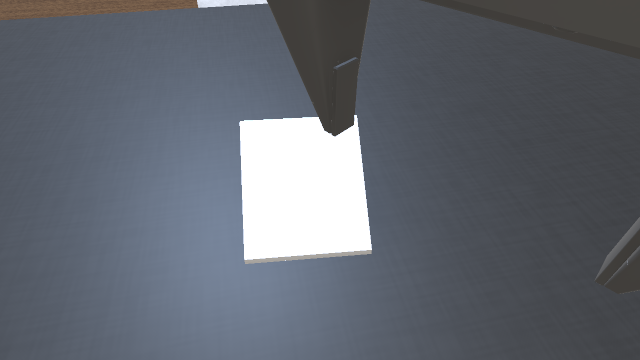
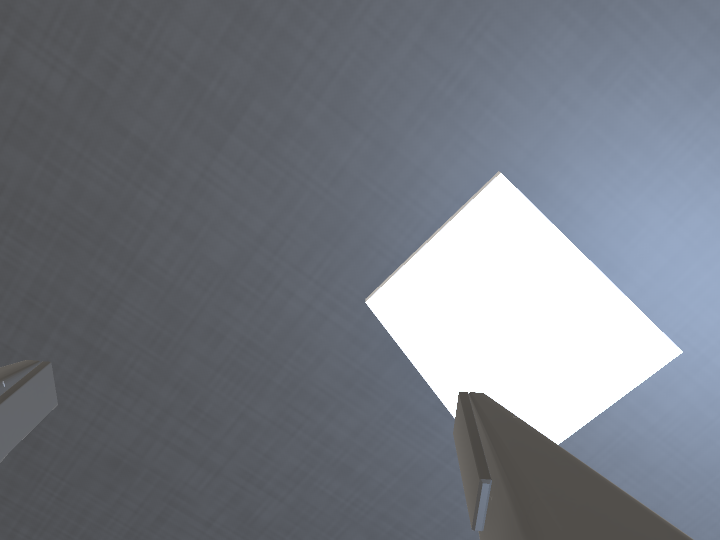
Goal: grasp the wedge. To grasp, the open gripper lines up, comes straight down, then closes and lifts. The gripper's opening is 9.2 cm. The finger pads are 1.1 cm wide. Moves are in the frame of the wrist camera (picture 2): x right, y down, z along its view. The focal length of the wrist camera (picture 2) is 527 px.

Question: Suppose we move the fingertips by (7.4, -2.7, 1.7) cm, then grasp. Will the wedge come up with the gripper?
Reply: No.

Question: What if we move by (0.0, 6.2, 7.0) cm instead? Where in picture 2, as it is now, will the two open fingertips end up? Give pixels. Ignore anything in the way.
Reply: (167, 510) and (420, 530)

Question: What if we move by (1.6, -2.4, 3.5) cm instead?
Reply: (177, 276) and (487, 297)
